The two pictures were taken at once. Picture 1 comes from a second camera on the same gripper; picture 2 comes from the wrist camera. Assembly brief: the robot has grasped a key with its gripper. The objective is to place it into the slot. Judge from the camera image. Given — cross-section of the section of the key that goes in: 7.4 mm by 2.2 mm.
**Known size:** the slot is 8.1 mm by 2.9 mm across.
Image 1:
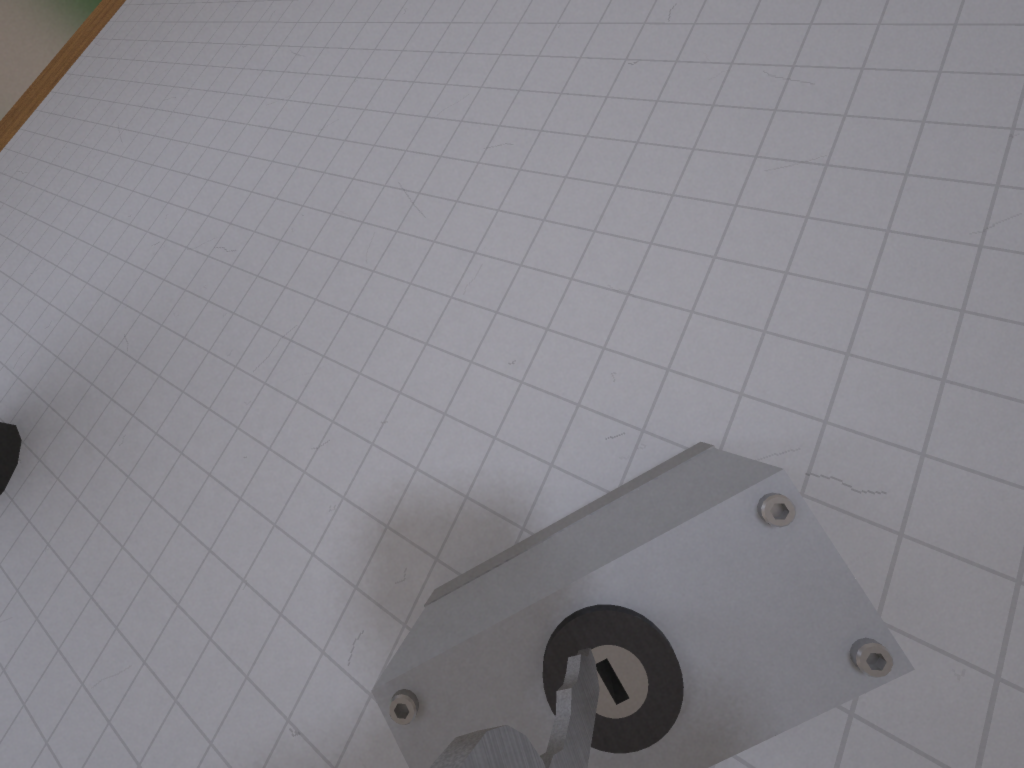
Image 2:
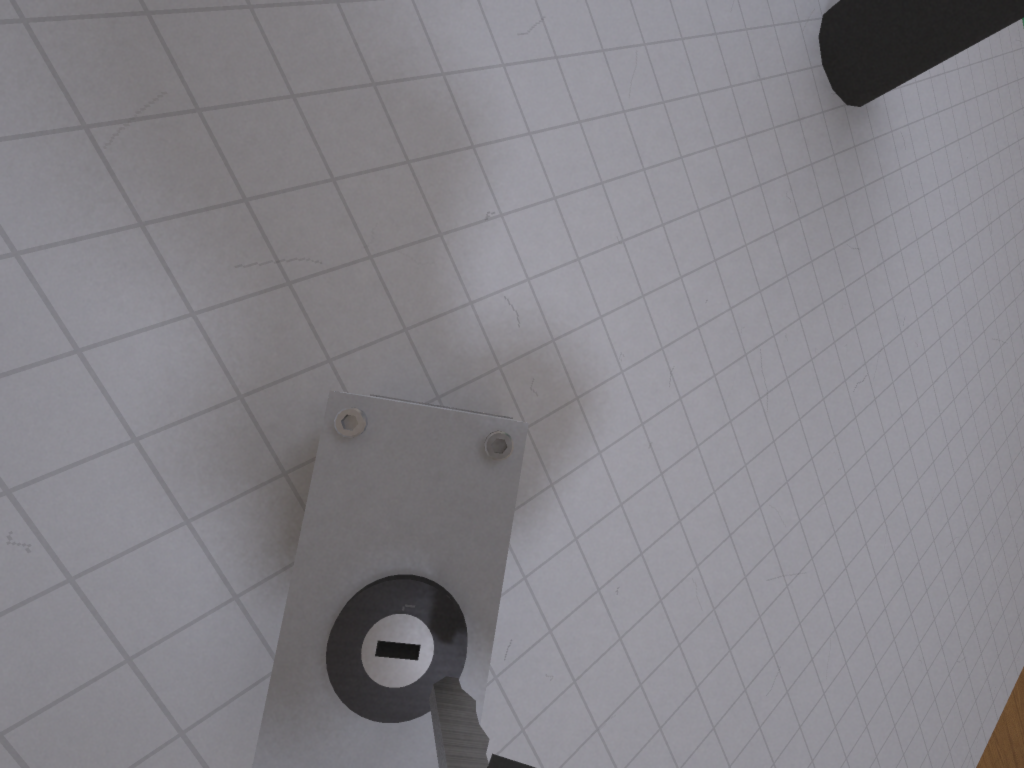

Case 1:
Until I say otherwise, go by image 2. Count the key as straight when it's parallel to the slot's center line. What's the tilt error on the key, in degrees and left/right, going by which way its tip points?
9° left
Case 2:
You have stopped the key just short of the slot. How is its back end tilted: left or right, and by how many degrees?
Right, 9°
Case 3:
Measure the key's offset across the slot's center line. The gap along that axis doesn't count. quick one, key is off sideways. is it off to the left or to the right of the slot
to the right
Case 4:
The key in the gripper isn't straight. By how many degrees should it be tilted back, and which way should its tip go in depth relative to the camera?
8°, tip toward the camera
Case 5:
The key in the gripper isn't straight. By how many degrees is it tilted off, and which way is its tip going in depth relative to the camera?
8°, tip away from the camera
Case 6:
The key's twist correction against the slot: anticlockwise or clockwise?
The twist correction is anticlockwise.
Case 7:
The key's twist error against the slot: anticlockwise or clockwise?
The twist error is clockwise.
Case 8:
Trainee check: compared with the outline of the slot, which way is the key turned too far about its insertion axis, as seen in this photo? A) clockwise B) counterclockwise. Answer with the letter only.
A
